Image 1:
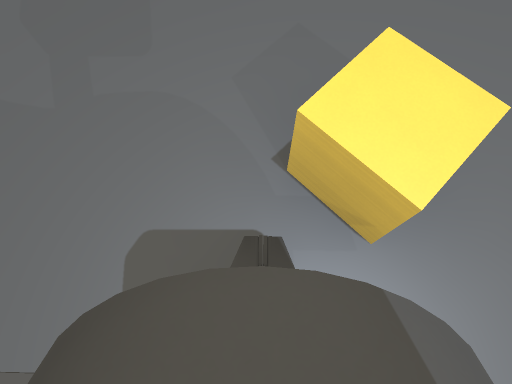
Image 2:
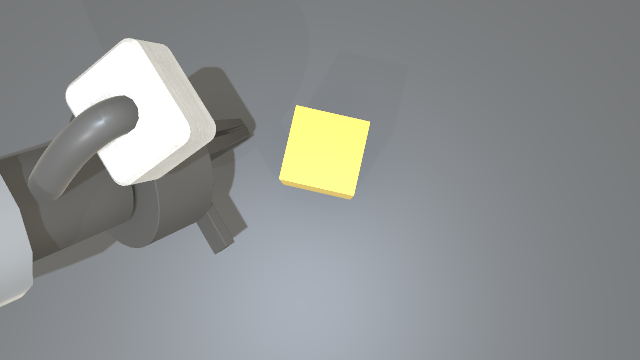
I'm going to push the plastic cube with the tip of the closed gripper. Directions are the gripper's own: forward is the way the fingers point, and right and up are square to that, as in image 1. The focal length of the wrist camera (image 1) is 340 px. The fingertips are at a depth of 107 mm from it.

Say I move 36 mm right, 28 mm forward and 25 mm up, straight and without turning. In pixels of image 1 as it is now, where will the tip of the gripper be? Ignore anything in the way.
(366, 139)

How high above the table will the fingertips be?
14 mm

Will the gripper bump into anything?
Yes

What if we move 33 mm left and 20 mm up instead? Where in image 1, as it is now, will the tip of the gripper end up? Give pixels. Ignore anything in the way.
(150, 184)
